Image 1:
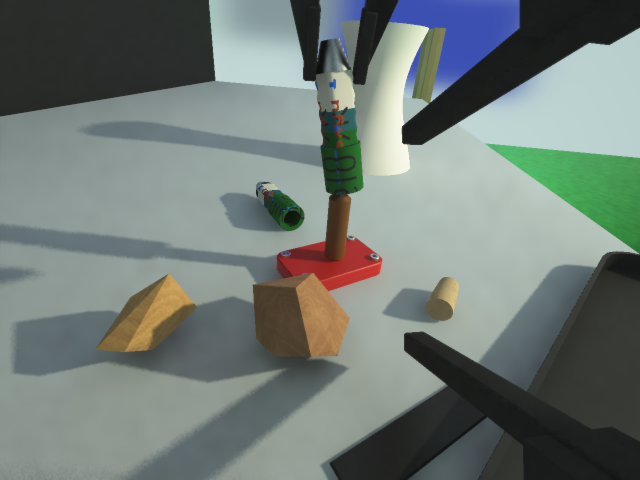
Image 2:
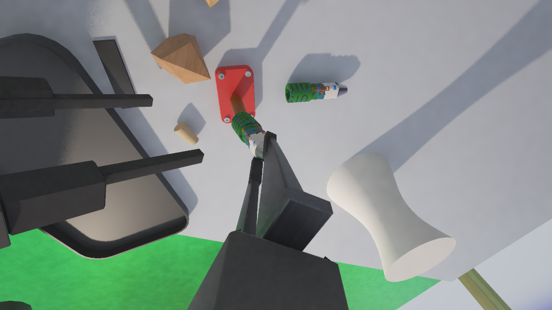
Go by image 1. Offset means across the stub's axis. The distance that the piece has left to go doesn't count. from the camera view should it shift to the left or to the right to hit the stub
to the left

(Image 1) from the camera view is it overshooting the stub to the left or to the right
to the right

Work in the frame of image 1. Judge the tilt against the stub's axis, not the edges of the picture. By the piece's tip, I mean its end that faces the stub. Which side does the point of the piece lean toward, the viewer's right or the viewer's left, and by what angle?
The viewer's right, 11°

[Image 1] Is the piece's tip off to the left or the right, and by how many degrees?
The right, 11°

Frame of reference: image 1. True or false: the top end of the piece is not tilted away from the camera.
False

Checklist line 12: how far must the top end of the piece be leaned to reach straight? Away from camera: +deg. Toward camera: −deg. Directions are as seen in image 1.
-2°
